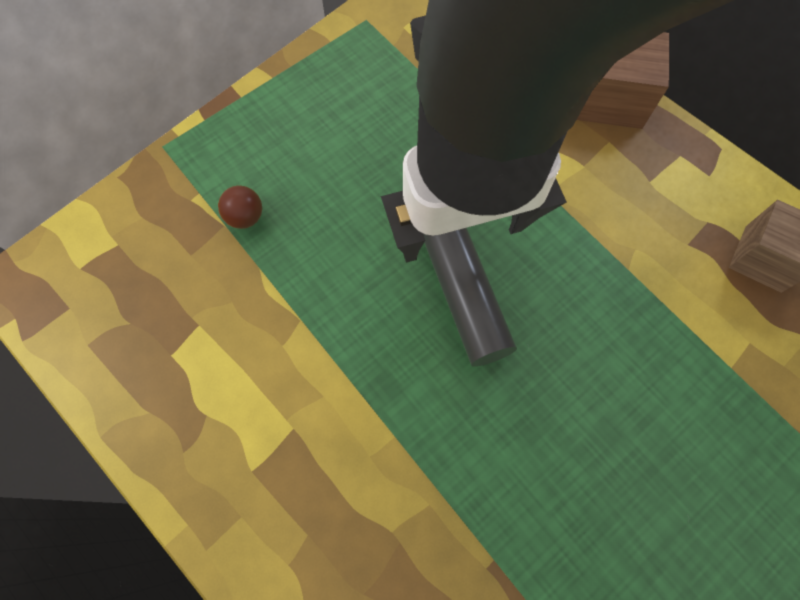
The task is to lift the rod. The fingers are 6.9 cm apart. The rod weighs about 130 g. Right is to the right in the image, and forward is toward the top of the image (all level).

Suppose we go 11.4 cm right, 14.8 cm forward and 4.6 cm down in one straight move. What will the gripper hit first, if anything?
The block
